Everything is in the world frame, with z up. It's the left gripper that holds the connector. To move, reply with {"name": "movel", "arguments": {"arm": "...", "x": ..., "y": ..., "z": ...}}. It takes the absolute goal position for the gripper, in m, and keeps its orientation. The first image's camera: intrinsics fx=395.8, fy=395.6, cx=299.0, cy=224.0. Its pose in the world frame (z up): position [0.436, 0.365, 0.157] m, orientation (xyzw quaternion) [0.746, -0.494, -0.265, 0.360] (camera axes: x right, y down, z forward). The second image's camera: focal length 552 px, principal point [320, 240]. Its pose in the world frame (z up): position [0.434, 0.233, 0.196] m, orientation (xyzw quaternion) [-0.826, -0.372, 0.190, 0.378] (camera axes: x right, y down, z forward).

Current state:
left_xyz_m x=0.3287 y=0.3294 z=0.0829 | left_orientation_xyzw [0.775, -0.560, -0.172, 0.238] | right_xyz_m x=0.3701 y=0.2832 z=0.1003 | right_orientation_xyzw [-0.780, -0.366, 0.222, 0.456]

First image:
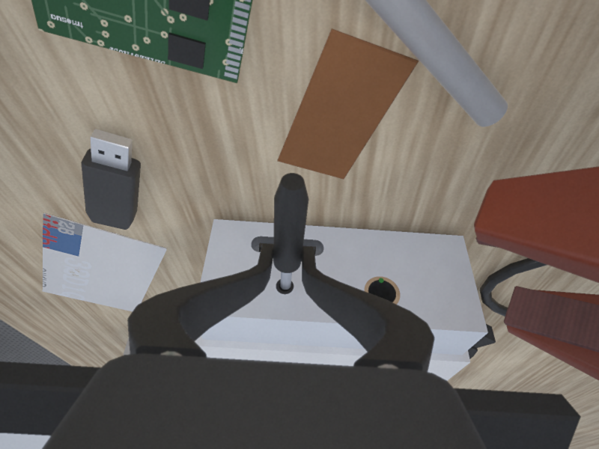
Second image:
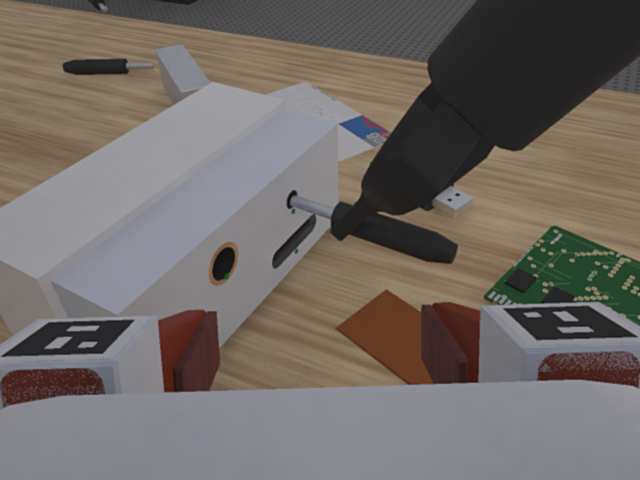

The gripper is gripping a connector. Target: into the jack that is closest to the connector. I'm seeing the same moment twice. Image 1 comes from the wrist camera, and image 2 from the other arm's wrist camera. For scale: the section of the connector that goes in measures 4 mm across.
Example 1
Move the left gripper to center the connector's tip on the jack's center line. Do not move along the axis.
{"name": "movel", "arguments": {"arm": "left", "x": 0.3286, "y": 0.3297, "z": 0.0830}}
